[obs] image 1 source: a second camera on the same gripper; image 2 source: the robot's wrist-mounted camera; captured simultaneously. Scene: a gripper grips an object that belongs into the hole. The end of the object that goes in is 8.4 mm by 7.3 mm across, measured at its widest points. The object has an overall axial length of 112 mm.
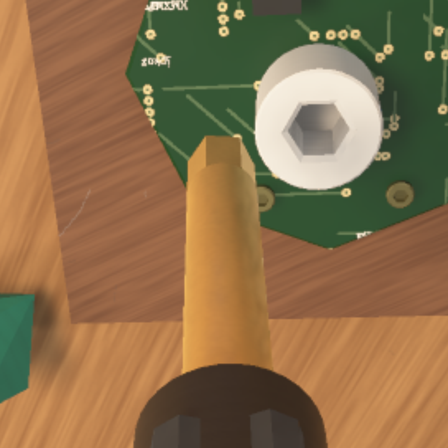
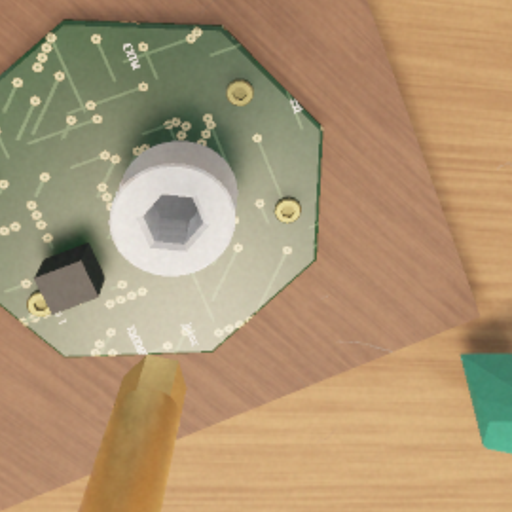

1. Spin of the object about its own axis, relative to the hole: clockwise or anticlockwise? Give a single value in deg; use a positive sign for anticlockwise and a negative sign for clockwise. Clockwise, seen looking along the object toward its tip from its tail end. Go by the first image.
-6
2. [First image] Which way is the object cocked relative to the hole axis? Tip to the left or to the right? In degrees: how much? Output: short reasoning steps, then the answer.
Tip at [221, 161]
50 mm back along its center line: [228, 383]
If it were straight, that would be at [196, 385]
The difference has a component of 31.3 px to the right
At about 10.91 px/mm, that's 31.3 / 10.91 = 2.9 mm
Its tail end leans asin(2.9 / 50) = 3° that way, so its tip points to the left
=> 3° left
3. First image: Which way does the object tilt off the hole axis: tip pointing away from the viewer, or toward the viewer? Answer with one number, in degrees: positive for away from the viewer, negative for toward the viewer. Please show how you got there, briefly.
If it were straight, the object would be seen about 24° from end-on
It's seen about 24° from end-on
Its tail end leans 24 - 24 = 0°
=> 0
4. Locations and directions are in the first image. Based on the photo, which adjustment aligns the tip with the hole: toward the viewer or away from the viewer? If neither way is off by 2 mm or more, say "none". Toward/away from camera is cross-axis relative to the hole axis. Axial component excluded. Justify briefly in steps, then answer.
The first image: tip at [221, 161], hole at [318, 132]
The second image: tip at [155, 380], hole at [173, 221]
Let g be the gap along the axis, d the offset away from the first image's camera, and s the offset to the right in the first image
s ≈ -13.1 mm
In the first image it looks 2.7 mm out along the axis: 0.38 g + 0.92 d + 0.09 s = 2.7
In the second image it looks 21.1 mm out along the axis: 0.39 g - 0.47 d - 0.79 s = 21.1
Solving: g = 21.8 mm, d = -4.8 mm
=> away
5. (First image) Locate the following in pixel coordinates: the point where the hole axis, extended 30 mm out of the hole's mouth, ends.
[324, 227]
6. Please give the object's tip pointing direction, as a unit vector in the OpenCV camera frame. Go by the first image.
[0.00, -0.54, 0.84]
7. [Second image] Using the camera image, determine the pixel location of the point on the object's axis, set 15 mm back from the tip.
[139, 441]
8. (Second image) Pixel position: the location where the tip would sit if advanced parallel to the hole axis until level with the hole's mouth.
[171, 305]
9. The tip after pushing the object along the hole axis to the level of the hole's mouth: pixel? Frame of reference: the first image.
[227, 99]
